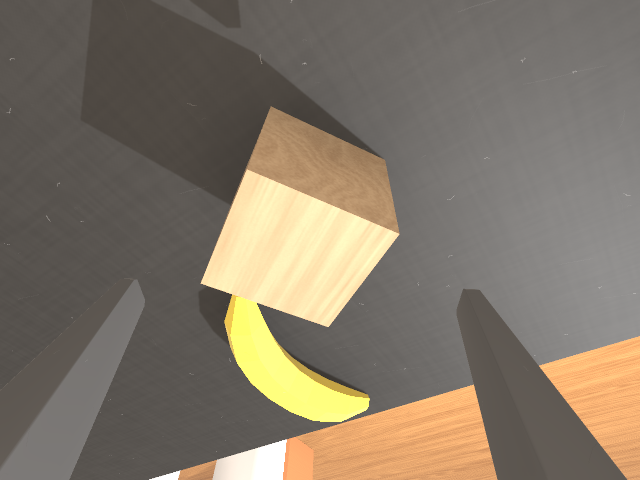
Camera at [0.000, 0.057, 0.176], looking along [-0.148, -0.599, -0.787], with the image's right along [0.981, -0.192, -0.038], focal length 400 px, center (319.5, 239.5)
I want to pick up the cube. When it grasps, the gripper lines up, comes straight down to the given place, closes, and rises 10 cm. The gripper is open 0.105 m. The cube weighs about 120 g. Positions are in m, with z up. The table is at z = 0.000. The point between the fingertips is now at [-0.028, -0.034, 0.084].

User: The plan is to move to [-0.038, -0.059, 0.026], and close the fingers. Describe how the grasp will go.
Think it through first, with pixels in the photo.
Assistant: Open fingertips: [192, 243] and [408, 249]
Their height above the table: 0.026 m
Way in: clear.
The fingers overlap it by 0.033 m from their tips.
Width at the pads: 0.065 m
Once gripped, the pads press on it about 10° from head-on.
Weight: about 120 g
Center of mass: [299, 217], 0.021 m horizontally from the middle of where it's gripped
The pads can hold that.
Answer: It's held firmly, and lifts cleanly.
